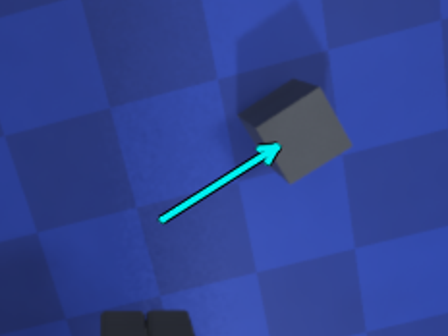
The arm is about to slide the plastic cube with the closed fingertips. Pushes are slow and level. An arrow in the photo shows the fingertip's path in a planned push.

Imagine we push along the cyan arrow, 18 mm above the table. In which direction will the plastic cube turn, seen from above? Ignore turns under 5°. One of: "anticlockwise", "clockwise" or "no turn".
no turn

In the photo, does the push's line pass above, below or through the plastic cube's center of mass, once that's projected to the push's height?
Through it

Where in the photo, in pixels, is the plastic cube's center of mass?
(291, 129)

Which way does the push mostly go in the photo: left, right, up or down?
right

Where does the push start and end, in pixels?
From (162, 219) to (276, 147)
